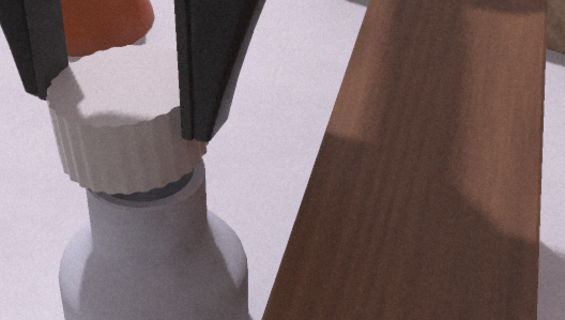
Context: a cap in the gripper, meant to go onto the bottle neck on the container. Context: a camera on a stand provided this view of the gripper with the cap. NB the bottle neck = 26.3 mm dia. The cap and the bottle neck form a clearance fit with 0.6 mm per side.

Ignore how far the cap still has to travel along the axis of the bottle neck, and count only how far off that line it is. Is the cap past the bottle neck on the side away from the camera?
Yes
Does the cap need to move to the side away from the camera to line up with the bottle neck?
No
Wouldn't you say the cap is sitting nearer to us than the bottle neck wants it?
No
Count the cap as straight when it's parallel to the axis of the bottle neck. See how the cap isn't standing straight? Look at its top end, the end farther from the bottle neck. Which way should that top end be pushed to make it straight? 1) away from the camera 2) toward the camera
2
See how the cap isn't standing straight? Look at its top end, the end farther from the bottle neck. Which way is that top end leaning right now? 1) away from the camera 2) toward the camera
1
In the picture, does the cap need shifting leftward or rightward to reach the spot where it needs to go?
It needs shifting rightward.
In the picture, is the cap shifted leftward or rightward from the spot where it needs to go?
It's shifted leftward.
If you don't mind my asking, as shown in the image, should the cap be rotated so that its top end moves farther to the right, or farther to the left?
Its top end should move 4.2° farther to the right.
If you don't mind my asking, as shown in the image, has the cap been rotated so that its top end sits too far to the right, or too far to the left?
Its top end sits 4.2° too far to the left.
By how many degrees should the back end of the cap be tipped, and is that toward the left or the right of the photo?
4.2°, toward the right.
